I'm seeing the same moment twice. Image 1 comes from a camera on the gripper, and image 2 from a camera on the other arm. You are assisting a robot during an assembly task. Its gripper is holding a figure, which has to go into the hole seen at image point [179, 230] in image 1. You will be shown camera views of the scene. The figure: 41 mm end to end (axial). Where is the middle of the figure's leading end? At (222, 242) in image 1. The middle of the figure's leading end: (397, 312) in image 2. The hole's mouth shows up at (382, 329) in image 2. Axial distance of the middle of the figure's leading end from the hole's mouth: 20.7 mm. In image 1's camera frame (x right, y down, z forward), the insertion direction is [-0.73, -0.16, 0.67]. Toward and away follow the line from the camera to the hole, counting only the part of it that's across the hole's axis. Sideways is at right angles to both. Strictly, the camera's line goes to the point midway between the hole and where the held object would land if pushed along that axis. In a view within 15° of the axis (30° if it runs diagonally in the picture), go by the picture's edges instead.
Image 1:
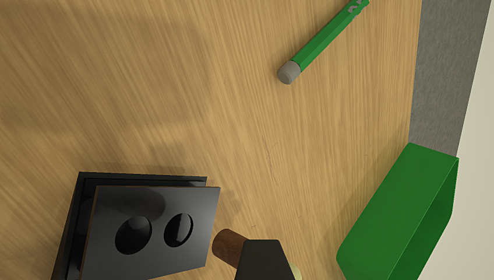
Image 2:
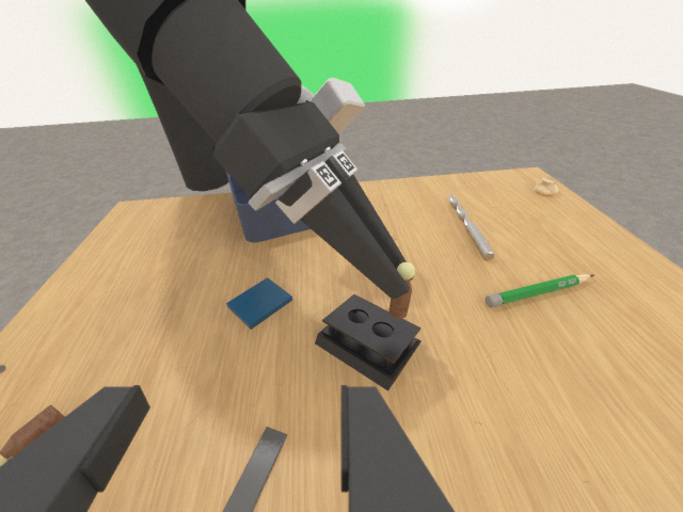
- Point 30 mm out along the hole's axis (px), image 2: (388, 298)
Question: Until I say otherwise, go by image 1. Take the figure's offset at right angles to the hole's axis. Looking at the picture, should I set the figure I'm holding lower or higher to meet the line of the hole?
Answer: lower
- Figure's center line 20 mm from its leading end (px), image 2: (402, 290)
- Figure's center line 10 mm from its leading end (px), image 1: (237, 251)
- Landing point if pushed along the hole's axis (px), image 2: (393, 334)
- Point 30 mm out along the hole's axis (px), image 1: (221, 256)
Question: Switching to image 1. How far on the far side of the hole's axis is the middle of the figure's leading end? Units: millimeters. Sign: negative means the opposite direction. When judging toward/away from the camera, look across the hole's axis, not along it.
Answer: 7.2
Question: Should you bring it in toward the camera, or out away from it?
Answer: In toward the camera
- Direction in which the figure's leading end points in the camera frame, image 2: [-0.05, 0.85, 0.52]
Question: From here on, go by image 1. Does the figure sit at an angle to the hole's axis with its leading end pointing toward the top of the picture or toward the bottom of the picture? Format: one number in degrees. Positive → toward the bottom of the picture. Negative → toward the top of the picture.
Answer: 0
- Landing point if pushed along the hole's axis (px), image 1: (193, 226)
